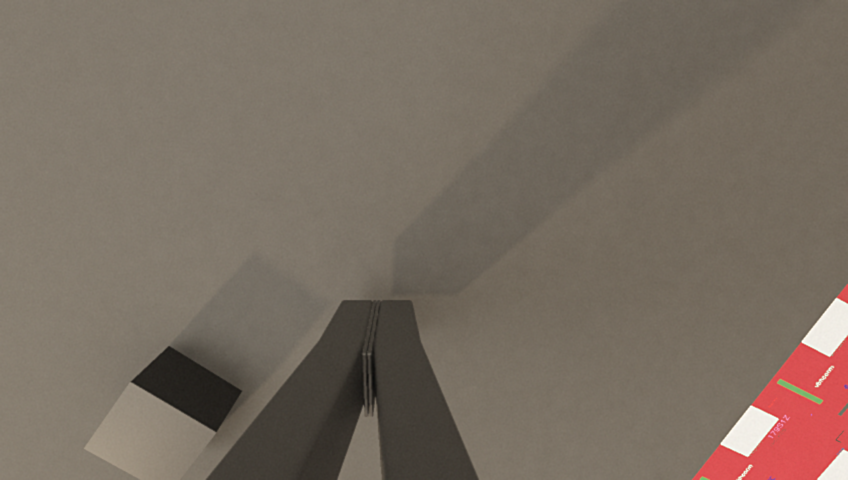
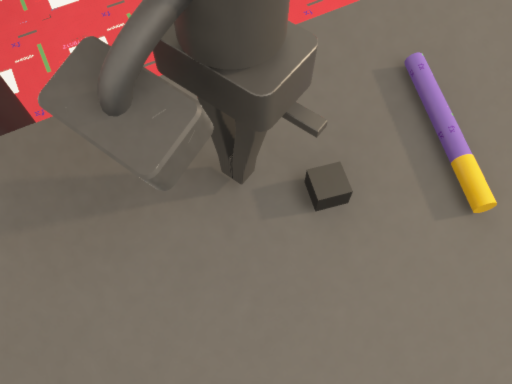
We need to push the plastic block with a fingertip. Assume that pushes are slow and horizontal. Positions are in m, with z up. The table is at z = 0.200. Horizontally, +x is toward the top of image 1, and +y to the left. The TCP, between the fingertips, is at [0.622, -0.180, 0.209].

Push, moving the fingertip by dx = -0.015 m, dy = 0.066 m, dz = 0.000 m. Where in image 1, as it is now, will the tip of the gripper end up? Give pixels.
[140, 377]

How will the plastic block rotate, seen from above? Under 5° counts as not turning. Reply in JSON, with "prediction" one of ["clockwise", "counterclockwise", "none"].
{"prediction": "counterclockwise"}
